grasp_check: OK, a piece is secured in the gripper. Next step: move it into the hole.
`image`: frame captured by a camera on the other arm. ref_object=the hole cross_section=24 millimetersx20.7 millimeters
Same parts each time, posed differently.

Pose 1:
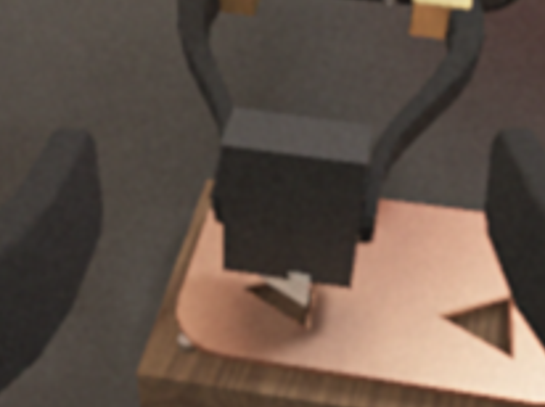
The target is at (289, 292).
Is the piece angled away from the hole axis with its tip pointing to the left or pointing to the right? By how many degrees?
0 degrees
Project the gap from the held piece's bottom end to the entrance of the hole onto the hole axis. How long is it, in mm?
7.1 mm

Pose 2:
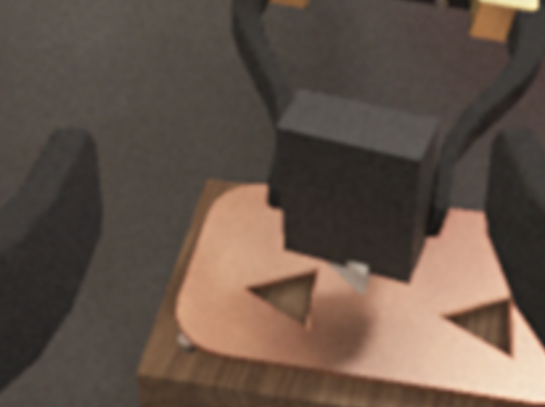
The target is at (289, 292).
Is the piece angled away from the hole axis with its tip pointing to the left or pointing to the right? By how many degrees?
4 degrees right
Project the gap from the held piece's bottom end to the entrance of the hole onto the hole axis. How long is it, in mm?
14.7 mm

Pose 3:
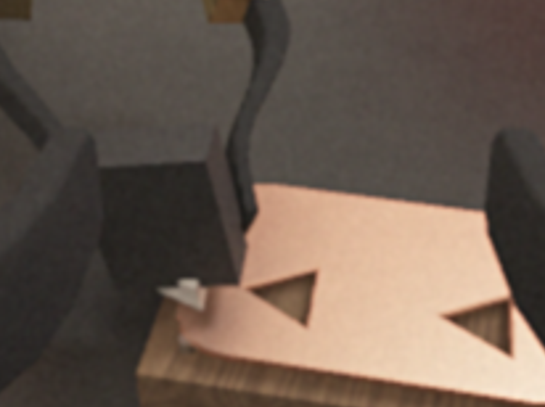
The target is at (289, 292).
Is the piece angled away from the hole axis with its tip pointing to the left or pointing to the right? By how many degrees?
11 degrees right
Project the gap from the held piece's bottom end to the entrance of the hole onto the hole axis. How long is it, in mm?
2.6 mm

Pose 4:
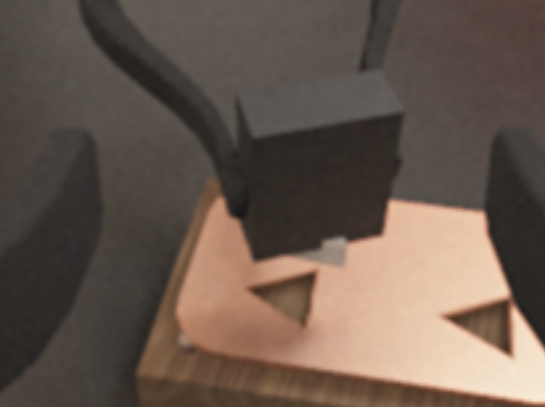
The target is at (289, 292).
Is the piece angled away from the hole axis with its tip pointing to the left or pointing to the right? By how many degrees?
0 degrees
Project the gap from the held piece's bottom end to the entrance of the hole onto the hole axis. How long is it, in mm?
23.1 mm

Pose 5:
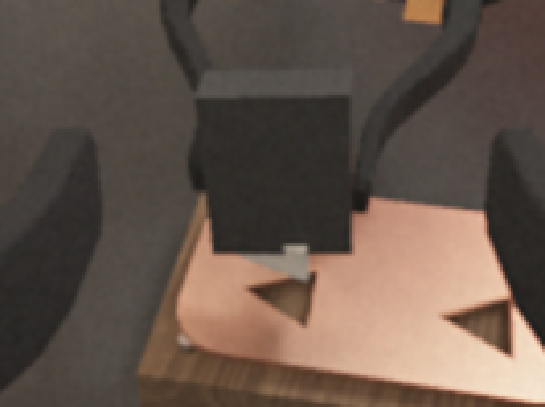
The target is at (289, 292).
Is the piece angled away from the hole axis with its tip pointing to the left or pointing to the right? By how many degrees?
6 degrees right
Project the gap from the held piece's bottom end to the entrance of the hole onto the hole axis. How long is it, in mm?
23.7 mm

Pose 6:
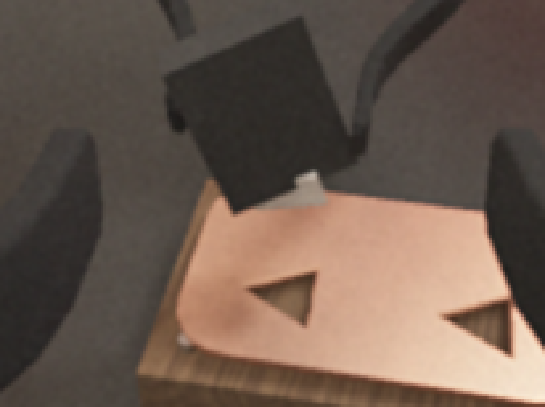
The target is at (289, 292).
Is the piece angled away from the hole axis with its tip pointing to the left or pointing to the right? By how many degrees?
23 degrees right
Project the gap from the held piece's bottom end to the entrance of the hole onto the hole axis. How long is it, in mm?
33.2 mm

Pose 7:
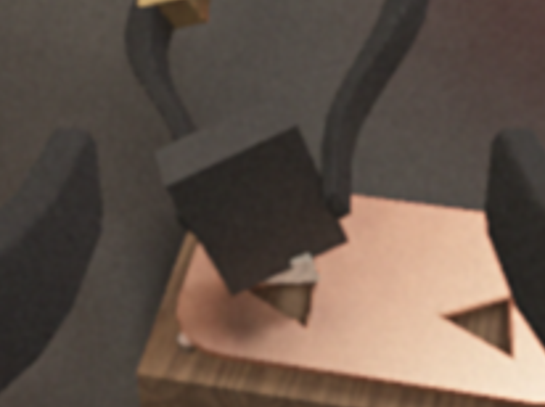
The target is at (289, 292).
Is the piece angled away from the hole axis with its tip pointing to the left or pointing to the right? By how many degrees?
22 degrees right
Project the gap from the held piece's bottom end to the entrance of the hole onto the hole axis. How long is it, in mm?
8.4 mm

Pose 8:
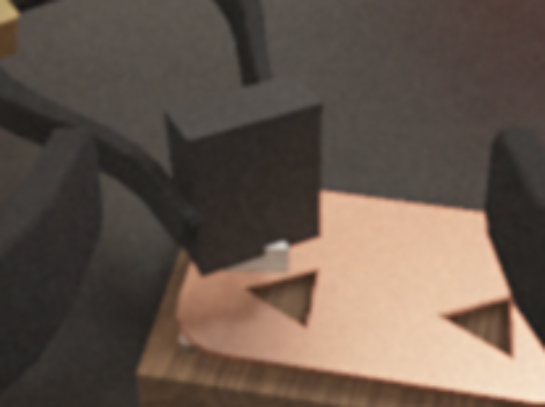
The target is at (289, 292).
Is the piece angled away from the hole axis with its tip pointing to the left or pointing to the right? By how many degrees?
3 degrees right
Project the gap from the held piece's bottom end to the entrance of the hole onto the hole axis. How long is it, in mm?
12.5 mm
